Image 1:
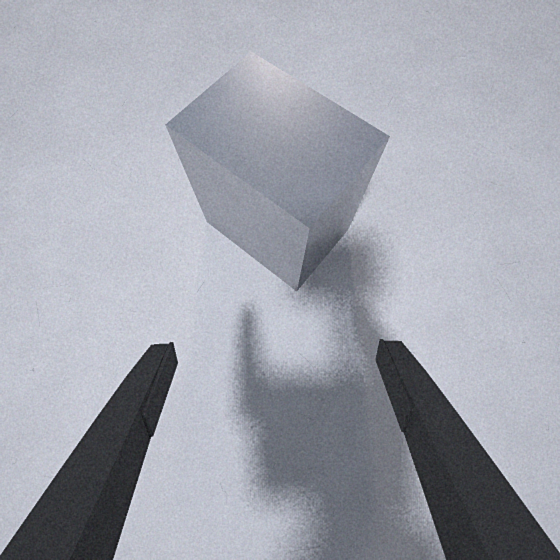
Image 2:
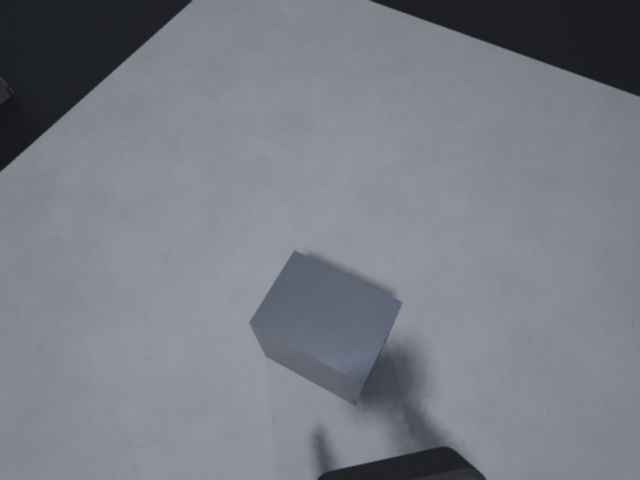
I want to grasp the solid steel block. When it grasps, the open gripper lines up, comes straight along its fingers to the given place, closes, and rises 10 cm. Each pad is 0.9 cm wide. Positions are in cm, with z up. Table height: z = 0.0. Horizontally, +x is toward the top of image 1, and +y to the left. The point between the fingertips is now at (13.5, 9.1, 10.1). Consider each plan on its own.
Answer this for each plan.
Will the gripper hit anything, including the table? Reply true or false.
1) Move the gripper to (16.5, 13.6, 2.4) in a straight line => false
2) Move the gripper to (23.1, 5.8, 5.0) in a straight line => true
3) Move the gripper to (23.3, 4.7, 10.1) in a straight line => false
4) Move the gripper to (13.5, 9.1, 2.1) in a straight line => false
